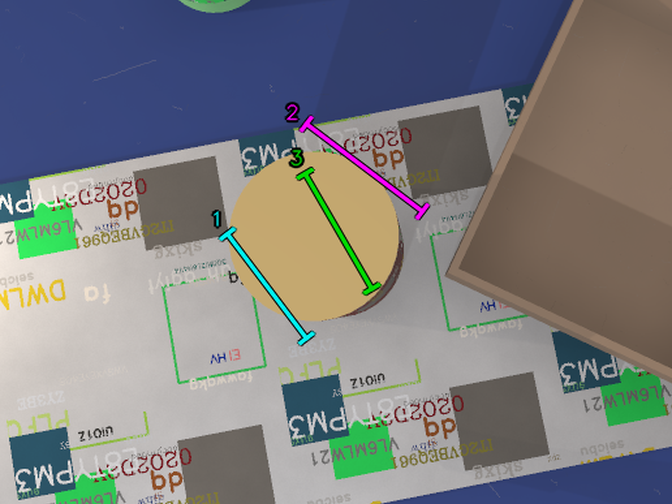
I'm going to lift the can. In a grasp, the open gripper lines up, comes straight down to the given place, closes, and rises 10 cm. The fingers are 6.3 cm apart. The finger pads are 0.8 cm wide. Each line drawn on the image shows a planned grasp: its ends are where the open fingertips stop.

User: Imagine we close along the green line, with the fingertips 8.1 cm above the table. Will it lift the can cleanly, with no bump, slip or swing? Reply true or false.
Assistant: false
